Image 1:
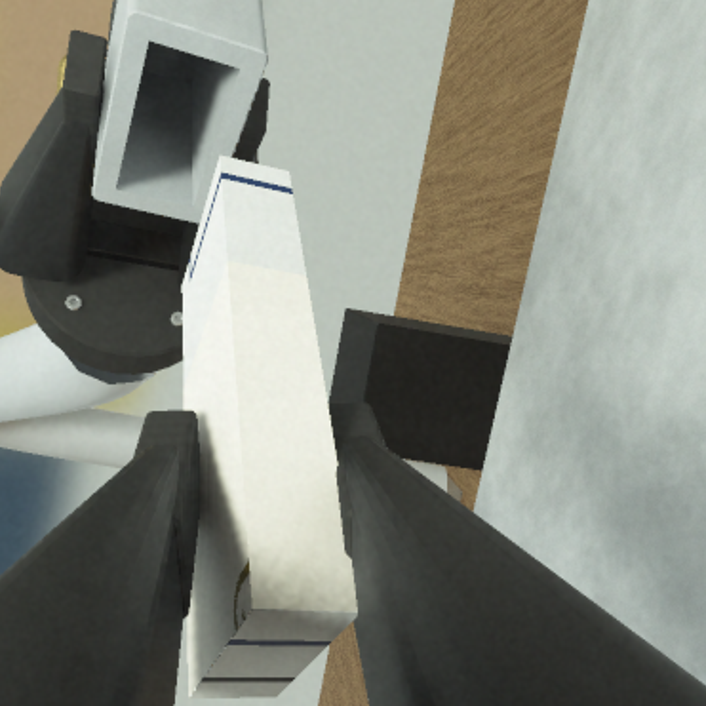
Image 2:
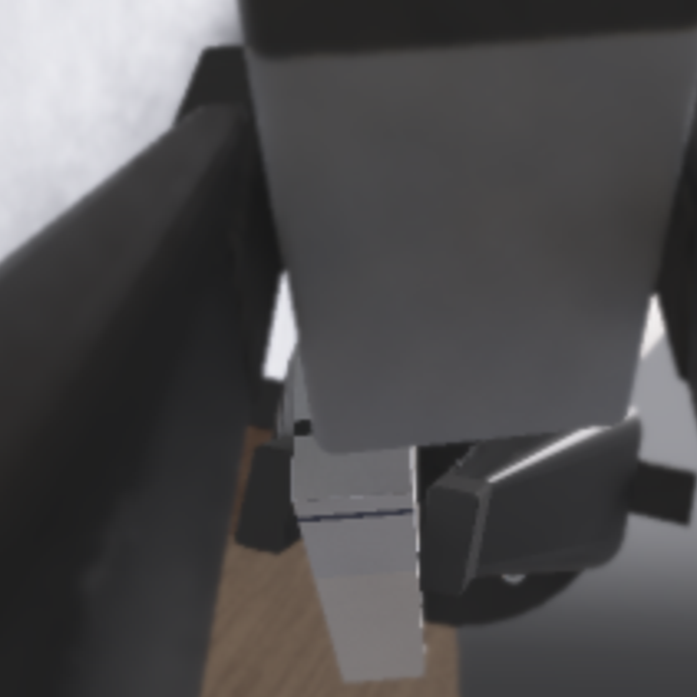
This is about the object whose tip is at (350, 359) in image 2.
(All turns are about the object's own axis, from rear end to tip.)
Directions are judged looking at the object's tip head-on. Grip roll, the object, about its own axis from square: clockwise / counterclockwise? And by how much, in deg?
18° counterclockwise
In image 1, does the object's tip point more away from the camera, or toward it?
away
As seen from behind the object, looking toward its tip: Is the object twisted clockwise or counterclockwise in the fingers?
clockwise
